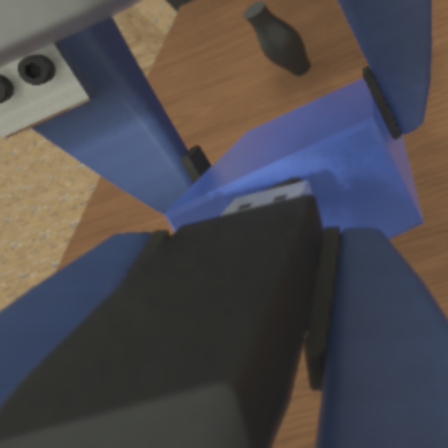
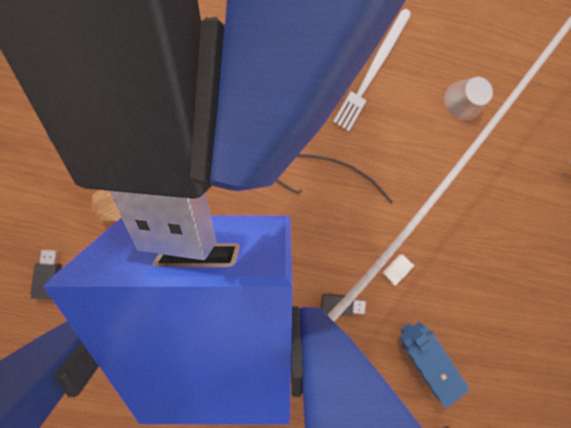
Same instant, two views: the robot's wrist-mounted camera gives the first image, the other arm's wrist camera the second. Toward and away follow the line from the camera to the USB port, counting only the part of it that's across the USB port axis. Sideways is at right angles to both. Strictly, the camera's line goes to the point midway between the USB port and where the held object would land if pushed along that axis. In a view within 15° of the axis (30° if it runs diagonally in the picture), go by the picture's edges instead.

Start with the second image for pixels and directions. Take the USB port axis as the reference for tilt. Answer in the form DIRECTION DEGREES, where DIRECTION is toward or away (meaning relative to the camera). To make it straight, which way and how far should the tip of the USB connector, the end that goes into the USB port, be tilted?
toward 3
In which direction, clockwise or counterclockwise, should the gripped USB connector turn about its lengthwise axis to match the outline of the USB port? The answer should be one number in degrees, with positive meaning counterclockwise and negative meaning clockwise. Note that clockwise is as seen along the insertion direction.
12
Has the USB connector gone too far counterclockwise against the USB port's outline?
No
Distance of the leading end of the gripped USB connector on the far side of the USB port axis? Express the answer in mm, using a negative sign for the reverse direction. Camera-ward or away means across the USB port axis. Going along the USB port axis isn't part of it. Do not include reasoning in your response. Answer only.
0
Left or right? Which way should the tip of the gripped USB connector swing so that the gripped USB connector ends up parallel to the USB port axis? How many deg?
Left, 3°
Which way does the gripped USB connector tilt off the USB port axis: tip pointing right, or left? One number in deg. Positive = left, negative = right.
-3
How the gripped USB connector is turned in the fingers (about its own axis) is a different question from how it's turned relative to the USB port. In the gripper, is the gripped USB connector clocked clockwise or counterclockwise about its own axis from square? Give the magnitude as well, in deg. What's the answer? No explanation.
Counterclockwise, 13°
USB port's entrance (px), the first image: (269, 208)
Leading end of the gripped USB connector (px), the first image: (275, 202)
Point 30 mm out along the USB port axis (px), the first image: (198, 345)
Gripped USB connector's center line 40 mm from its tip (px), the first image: (141, 420)
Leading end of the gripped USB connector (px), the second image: (178, 246)
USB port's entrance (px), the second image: (198, 254)
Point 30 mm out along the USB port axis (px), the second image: (150, 47)
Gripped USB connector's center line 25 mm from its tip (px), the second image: (116, 71)
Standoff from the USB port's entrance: 3 mm
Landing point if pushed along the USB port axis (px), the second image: (181, 259)
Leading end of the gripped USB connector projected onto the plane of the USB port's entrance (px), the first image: (278, 195)
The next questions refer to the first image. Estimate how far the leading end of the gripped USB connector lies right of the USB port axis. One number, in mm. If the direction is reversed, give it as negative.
0
